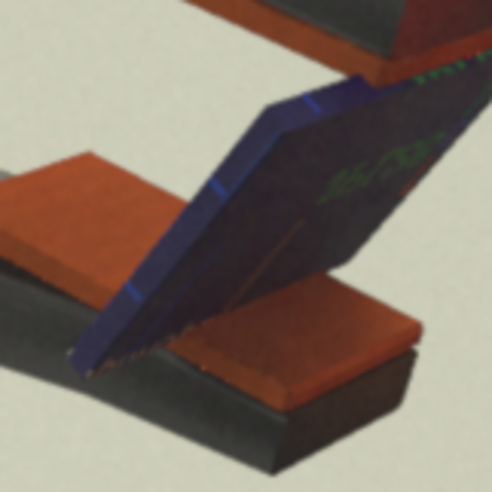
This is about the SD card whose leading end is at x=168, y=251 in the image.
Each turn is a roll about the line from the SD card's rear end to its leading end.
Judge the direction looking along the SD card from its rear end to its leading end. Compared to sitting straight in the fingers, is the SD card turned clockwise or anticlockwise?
Anticlockwise
